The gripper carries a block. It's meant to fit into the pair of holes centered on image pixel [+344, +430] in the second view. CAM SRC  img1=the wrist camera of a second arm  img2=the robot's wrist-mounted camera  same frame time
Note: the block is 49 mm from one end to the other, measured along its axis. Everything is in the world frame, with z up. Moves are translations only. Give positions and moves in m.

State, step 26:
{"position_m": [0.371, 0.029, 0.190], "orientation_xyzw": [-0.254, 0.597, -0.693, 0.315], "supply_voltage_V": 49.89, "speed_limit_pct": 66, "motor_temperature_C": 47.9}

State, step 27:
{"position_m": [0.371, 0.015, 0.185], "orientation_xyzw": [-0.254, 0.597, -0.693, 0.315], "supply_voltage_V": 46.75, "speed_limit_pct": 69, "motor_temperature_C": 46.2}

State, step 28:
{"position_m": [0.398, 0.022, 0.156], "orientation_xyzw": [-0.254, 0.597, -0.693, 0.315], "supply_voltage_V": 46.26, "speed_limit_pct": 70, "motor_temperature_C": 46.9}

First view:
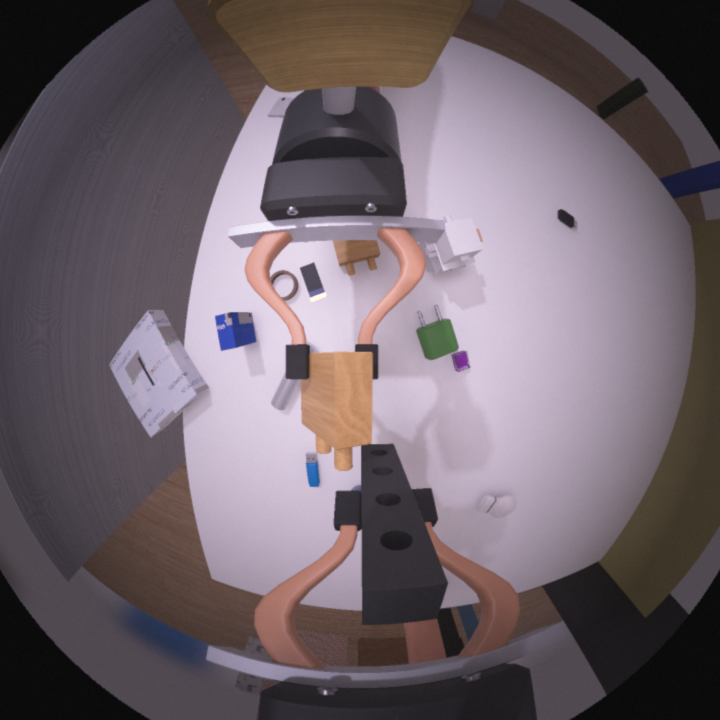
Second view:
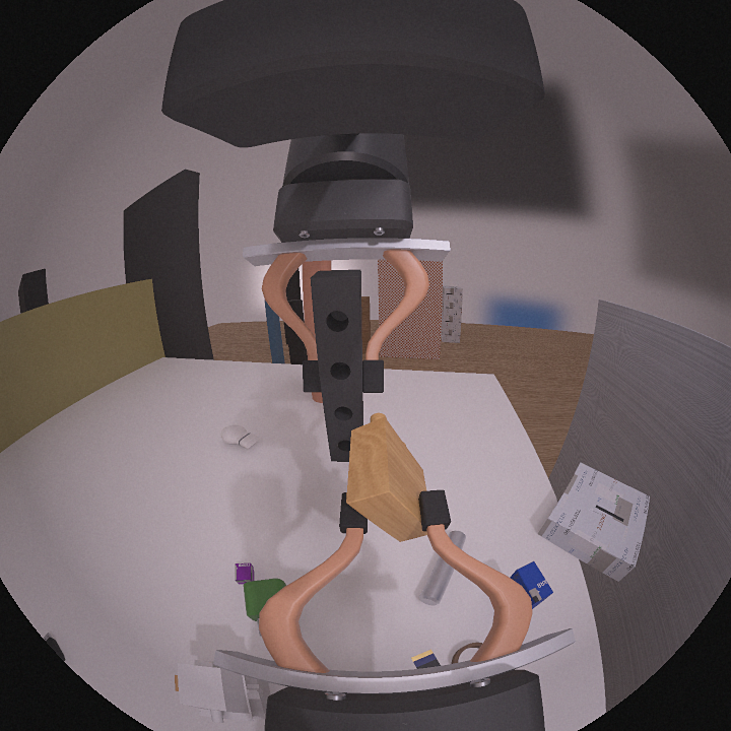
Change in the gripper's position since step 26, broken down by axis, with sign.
[0.027, -0.007, -0.034]
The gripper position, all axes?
[0.398, 0.022, 0.156]
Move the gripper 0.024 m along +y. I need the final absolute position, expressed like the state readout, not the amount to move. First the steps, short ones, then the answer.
Now at [0.398, 0.022, 0.156]
Move by [0.000, 0.024, 0.000]
x: 0.398 + 0.000 = 0.398
y: 0.022 + 0.024 = 0.046
z: 0.156 + 0.000 = 0.156
Answer: [0.398, 0.046, 0.156]
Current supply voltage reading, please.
46.26 V
